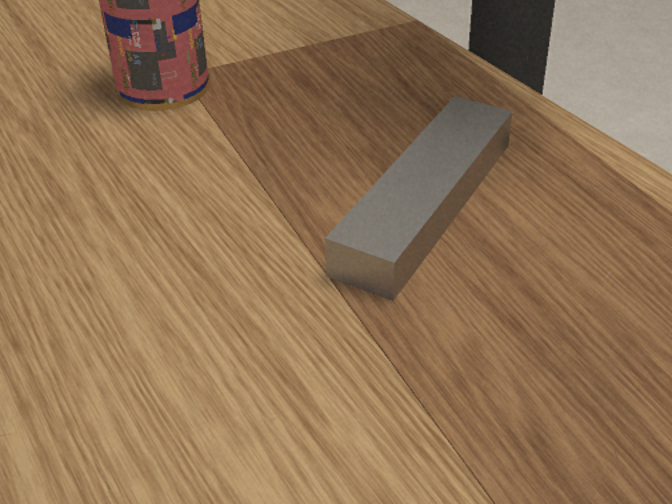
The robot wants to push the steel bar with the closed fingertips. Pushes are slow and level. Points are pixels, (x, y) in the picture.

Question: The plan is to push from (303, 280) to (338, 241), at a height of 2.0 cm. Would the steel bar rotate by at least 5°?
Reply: No.
